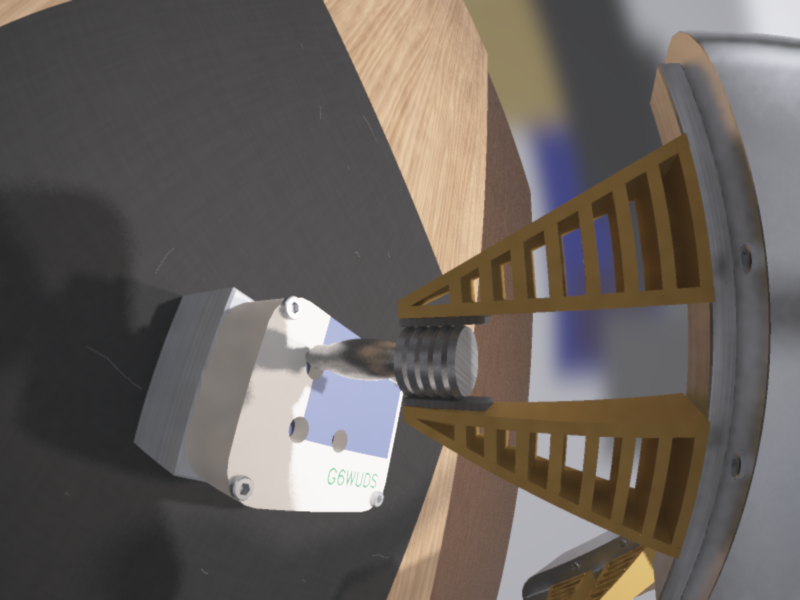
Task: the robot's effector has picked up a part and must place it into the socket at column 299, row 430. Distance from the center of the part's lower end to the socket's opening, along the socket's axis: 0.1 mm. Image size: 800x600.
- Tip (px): [309, 356]
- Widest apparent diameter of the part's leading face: 11 px
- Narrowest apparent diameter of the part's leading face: 8 px
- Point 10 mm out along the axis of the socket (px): [324, 436]
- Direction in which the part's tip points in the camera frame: [-0.87, 0.06, 0.50]
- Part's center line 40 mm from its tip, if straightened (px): [432, 361]
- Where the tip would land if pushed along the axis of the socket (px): [308, 356]
